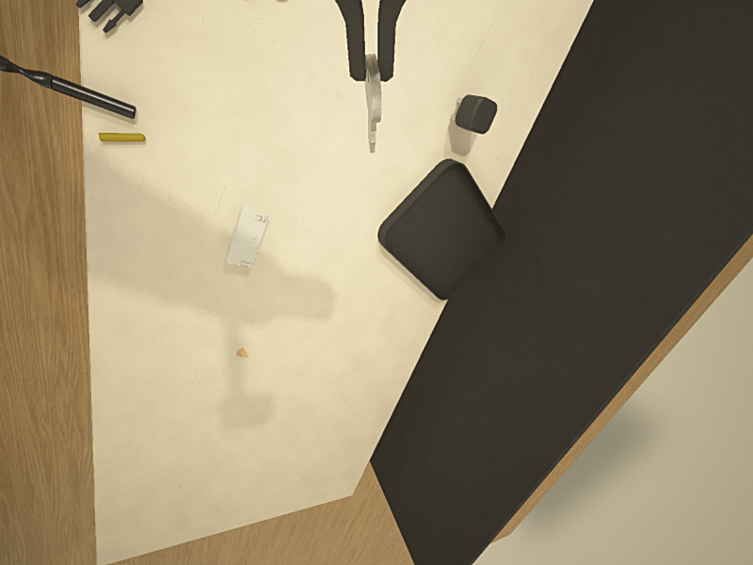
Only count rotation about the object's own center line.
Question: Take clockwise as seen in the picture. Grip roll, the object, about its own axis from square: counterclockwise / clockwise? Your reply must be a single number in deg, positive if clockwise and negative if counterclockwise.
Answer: -9

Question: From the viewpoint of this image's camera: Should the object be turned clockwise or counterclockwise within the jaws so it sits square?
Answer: clockwise

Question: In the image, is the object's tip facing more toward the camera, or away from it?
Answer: away
